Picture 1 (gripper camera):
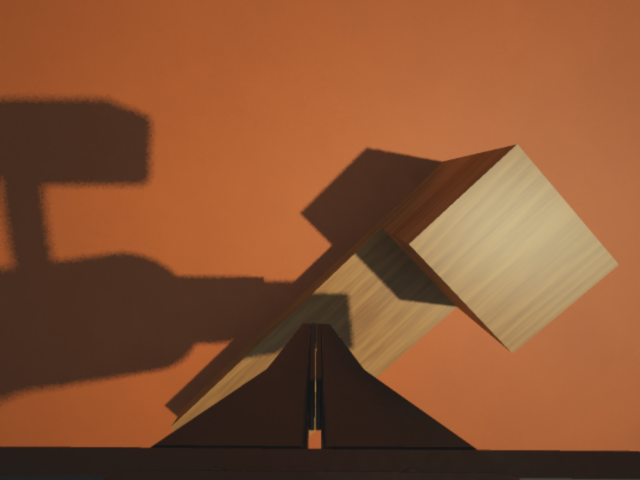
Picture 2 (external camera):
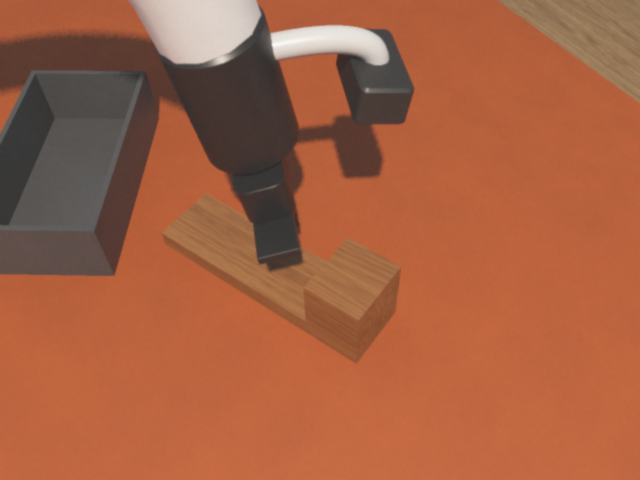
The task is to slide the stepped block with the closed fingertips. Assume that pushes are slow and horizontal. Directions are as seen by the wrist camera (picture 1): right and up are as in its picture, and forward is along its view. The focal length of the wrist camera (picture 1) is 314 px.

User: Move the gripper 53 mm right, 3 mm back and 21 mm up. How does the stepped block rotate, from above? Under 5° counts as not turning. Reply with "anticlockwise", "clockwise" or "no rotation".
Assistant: no rotation

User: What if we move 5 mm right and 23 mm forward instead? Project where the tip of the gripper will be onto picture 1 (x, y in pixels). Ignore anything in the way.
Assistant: (328, 326)

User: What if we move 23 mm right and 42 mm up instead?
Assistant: (384, 218)

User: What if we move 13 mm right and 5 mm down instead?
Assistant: (356, 360)

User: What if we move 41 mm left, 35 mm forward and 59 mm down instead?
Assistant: (226, 451)
